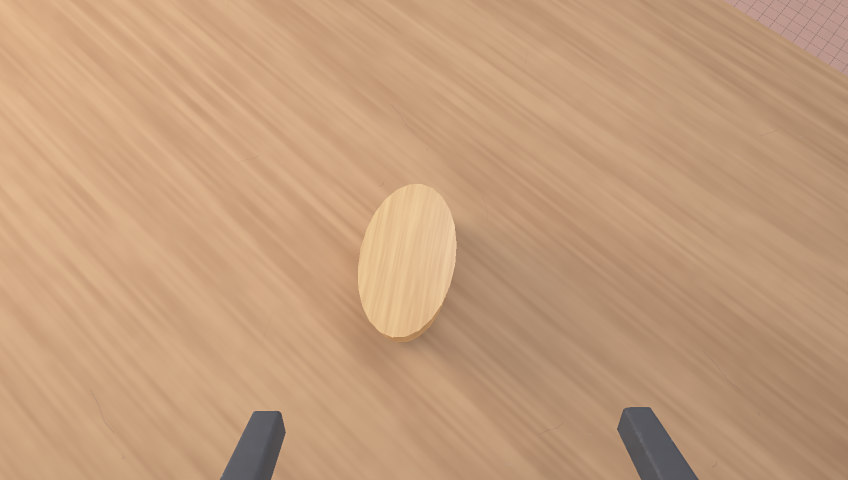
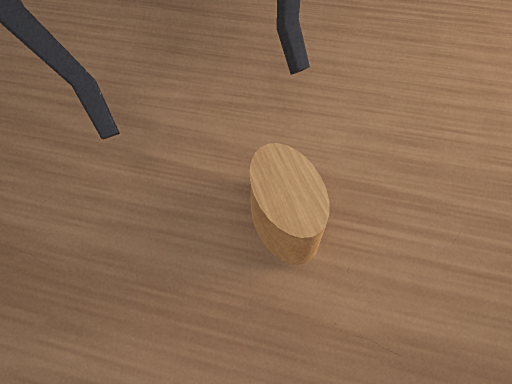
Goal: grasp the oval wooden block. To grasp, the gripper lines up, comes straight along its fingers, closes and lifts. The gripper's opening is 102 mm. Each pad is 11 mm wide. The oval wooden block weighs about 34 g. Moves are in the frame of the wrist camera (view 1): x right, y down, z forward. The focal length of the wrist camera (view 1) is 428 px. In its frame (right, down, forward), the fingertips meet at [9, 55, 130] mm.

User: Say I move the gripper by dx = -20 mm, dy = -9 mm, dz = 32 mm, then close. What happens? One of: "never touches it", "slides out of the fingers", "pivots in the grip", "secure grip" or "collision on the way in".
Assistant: never touches it

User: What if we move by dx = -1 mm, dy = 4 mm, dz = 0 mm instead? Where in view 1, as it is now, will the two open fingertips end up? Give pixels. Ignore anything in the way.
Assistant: [280, 435] and [616, 432]

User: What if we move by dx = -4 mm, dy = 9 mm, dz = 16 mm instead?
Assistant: [287, 428] and [587, 425]
